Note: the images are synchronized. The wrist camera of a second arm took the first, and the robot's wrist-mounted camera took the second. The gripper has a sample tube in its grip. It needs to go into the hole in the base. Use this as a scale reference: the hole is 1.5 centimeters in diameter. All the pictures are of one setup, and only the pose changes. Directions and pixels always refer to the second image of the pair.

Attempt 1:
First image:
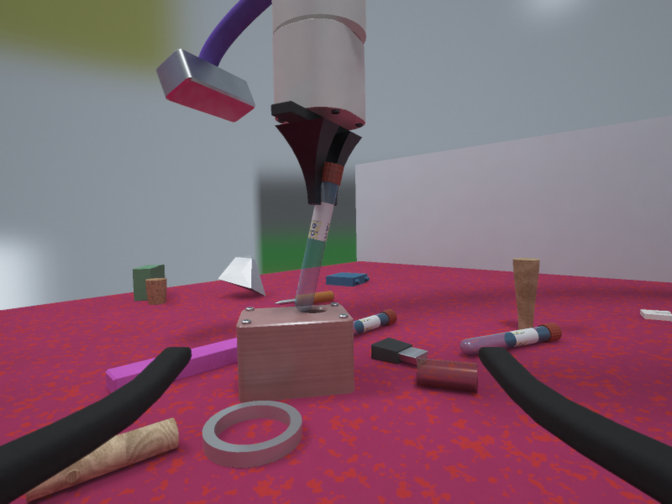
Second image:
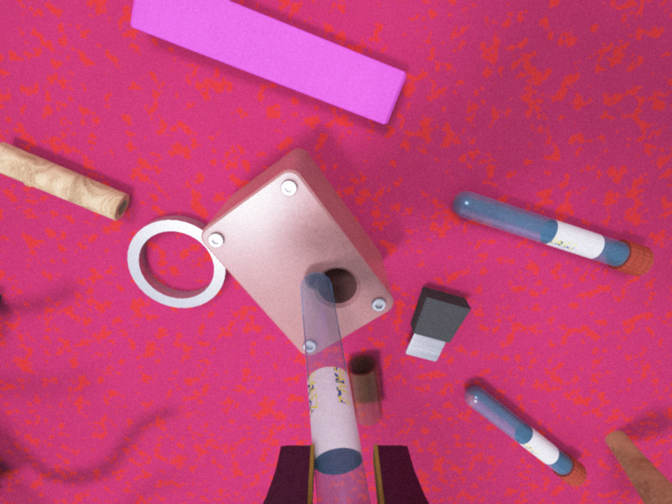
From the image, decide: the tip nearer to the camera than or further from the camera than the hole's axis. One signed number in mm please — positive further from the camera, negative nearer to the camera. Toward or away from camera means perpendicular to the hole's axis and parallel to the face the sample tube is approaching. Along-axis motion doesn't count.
-4.0
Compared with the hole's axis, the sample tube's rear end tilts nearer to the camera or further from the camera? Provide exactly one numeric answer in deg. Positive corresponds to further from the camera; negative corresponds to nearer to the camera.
11
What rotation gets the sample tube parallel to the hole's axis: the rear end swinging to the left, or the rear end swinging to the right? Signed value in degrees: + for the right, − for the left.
-7
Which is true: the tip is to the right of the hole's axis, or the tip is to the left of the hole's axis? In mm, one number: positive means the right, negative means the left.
-8.5
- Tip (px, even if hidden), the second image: (314,278)
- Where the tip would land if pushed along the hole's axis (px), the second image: (314,277)

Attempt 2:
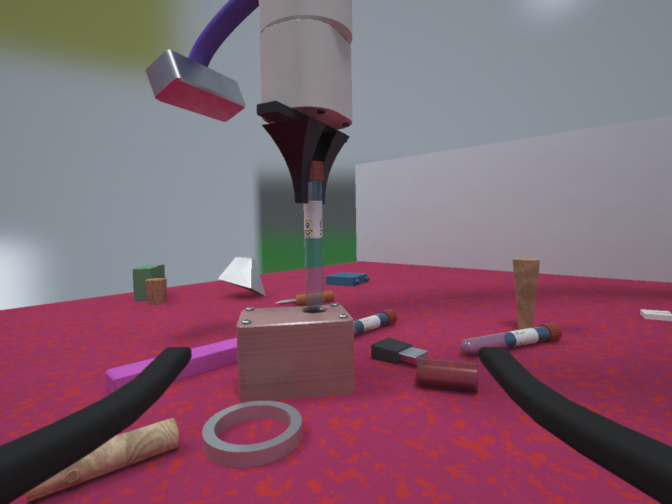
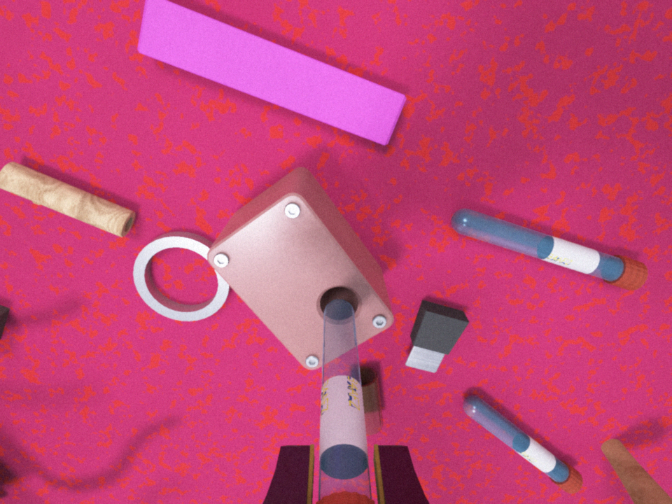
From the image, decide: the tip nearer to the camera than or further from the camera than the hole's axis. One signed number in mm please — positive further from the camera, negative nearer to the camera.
0.5
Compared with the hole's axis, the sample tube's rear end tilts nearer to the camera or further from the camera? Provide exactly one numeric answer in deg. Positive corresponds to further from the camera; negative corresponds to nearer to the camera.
0
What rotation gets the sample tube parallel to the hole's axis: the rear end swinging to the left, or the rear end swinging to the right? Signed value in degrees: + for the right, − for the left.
0
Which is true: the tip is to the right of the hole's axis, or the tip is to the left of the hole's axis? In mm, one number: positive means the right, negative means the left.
-0.1
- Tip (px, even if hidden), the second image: (338,306)
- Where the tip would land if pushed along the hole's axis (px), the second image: (338,306)

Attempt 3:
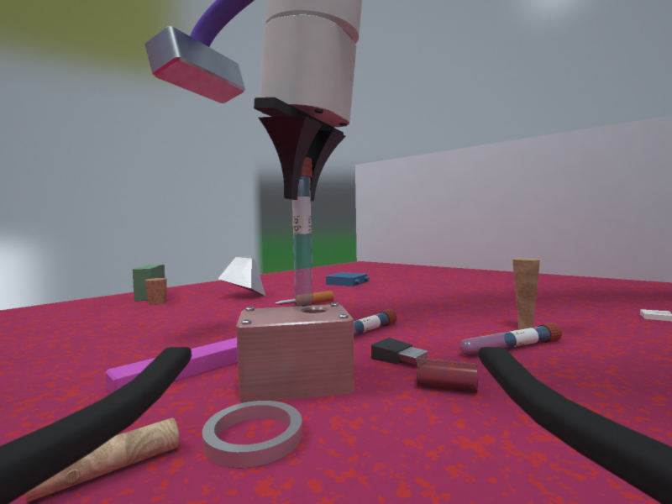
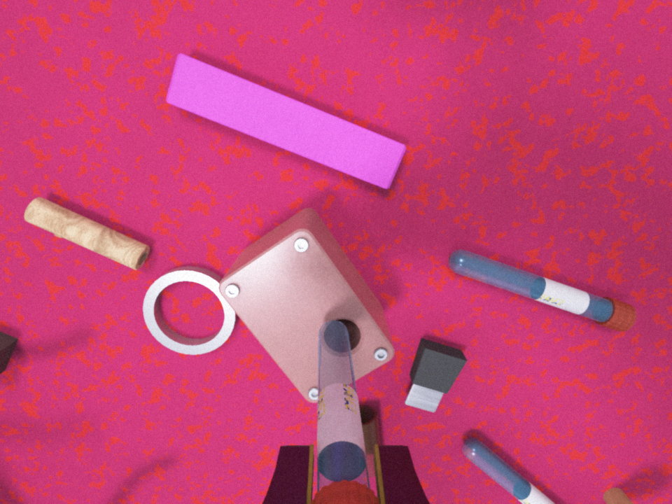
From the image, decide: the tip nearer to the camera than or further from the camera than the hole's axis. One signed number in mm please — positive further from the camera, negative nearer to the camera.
-5.4
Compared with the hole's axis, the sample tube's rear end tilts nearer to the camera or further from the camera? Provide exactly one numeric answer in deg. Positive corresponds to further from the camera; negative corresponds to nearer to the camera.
-1
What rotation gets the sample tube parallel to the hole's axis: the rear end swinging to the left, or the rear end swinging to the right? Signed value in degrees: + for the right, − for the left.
-2
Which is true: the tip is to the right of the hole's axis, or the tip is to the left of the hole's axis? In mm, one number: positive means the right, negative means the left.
-3.6
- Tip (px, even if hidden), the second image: (333,328)
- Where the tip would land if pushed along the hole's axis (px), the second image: (333,325)

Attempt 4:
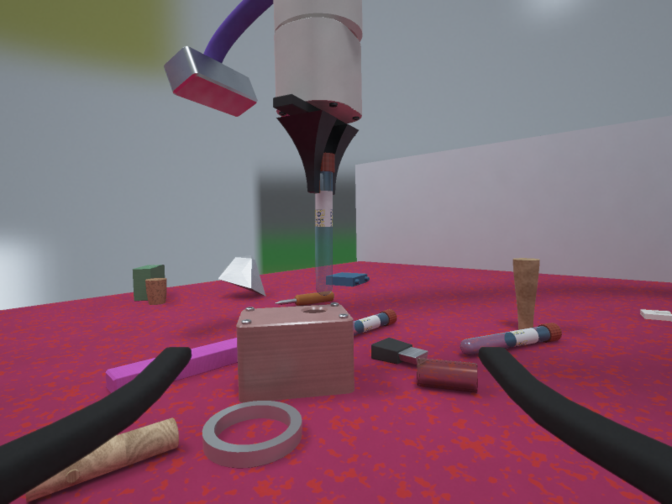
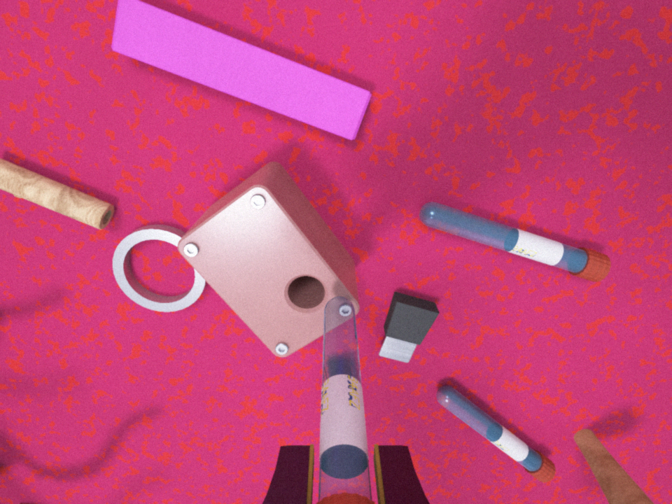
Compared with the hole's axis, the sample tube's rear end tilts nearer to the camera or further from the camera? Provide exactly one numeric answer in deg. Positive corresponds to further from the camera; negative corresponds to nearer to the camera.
1
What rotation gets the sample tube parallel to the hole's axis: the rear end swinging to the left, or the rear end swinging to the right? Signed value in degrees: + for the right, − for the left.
0
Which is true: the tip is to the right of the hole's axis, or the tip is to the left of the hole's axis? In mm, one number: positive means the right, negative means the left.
13.1
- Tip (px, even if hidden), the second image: (339,303)
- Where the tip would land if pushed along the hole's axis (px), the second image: (339,294)

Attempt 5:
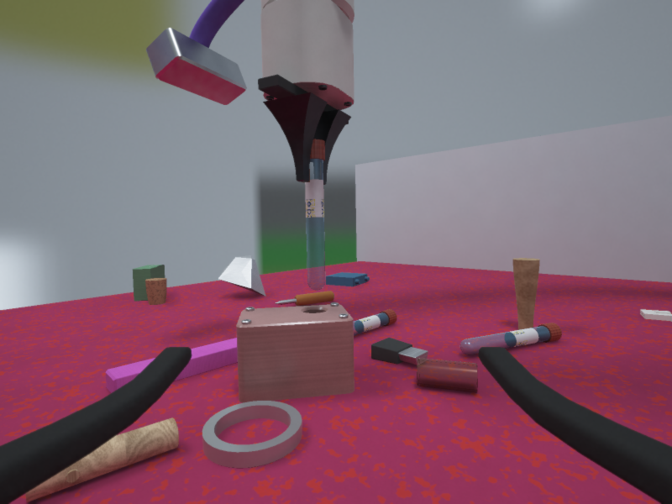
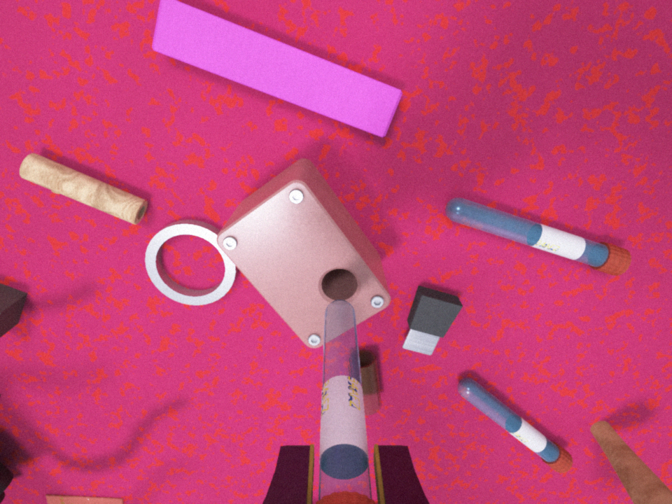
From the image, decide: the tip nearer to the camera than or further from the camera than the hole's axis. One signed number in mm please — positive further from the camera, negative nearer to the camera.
2.0
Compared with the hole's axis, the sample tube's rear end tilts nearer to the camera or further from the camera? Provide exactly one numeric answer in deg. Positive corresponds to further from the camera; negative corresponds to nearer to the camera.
0
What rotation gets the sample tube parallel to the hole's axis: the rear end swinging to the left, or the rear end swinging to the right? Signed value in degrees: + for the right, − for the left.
0
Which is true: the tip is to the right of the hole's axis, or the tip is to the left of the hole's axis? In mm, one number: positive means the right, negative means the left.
-0.2
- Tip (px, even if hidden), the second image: (339,307)
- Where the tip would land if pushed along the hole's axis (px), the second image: (339,290)
